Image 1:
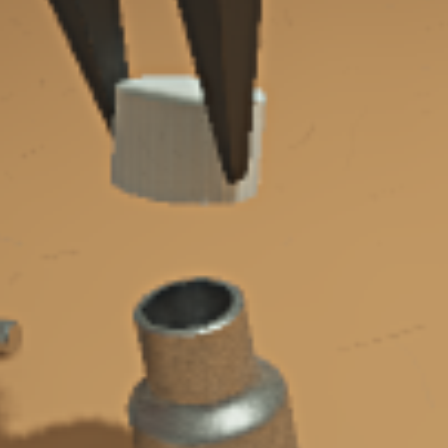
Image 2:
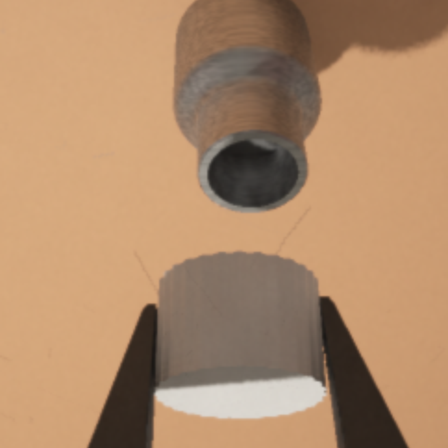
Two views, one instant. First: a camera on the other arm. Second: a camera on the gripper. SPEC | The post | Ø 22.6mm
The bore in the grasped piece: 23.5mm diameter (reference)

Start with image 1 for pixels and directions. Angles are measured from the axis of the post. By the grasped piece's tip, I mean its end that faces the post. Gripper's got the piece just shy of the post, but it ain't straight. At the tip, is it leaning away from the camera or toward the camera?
Toward
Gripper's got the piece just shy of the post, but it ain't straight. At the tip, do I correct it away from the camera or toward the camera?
Away
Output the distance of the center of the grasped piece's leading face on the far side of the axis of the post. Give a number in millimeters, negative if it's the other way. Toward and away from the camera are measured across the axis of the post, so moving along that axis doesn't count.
-2
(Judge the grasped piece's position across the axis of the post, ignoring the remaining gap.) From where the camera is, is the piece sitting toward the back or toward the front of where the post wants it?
front
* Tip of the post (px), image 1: (188, 304)
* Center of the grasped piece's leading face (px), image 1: (183, 184)
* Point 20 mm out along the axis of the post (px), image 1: (170, 216)
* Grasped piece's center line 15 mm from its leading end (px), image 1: (189, 108)
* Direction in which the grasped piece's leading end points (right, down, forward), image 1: [-0.04, 0.97, 0.22]
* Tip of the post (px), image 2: (252, 174)
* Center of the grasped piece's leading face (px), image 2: (238, 286)
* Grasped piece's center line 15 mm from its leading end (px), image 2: (239, 372)
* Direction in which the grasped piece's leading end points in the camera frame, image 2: [0.01, -0.79, 0.61]
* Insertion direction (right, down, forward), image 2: [-0.01, -0.58, 0.81]
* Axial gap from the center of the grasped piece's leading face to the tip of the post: 27 mm
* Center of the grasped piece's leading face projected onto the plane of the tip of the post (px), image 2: (233, 180)
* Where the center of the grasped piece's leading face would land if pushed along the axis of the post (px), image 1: (207, 306)
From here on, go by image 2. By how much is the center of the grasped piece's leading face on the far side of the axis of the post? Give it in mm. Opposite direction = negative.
+1
